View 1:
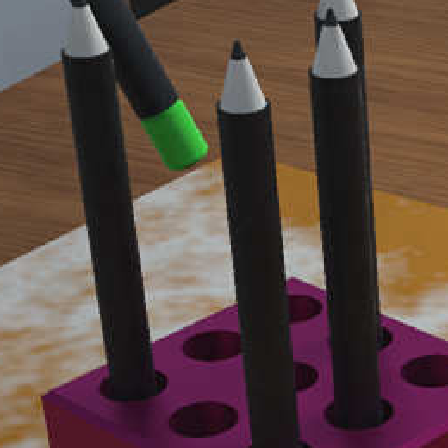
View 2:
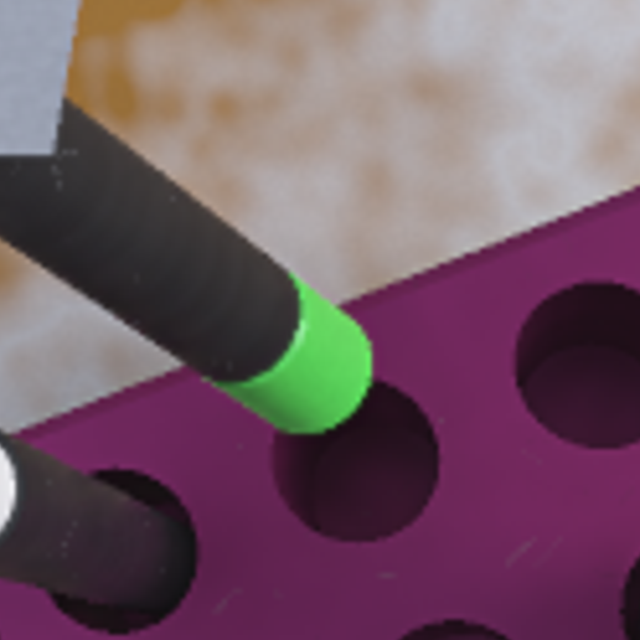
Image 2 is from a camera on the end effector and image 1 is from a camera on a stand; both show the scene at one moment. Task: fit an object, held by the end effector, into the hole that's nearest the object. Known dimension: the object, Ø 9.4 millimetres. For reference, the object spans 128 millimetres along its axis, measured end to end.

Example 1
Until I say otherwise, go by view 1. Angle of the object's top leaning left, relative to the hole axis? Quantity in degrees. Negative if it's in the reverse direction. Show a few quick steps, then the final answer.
Bottom at (189, 162)
30 mm back along its center line: (115, 31)
If it were straight, that would be at (173, 20)
The difference has a component of 59.7 px left
At about 5.18 px/mm, that's 59.7 / 5.18 = 11.5 mm
Its top leans asin(11.5 / 30) = 23° that way, so its bottom points right
Answer: 23
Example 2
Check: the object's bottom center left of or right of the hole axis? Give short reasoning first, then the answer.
Bottom at (189, 162), hole at (214, 345)
Gap along the axis ≈ 41.5 mm
Pushed straight in, it lands at (210, 340)
Its miss has a component of 3.7 px left
Scale that way ≈ 4.72 px/mm
Offset = 3.7 / 4.72 = 0.8 mm
Answer: Left
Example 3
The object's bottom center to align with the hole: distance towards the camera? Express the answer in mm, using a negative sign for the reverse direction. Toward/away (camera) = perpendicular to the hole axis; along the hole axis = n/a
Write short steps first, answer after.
Bottom at (189, 162), hole at (214, 345)
Gap along the axis ≈ 41.5 mm
Pushed straight in, it lands at (210, 340)
Its miss has a component of 5.2 px away from the camera
Scale that way ≈ 2.18 px/mm
Offset = 5.2 / 2.18 = 2.4 mm
Answer: 2.4
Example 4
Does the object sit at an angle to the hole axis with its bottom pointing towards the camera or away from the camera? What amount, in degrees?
Towards, 6°
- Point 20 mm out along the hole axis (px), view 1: (205, 261)
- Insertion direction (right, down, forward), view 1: [0.01, 0.86, 0.51]
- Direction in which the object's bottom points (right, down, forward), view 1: [0.40, 0.80, 0.45]
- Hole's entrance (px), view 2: (354, 459)
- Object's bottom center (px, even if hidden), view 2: (316, 375)
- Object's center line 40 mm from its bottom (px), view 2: (44, 176)
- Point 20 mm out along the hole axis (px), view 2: (338, 437)
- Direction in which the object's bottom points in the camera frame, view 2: [0.56, 0.39, 0.74]
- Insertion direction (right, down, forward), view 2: [0.25, 0.22, 0.94]
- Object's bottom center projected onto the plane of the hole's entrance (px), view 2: (353, 429)
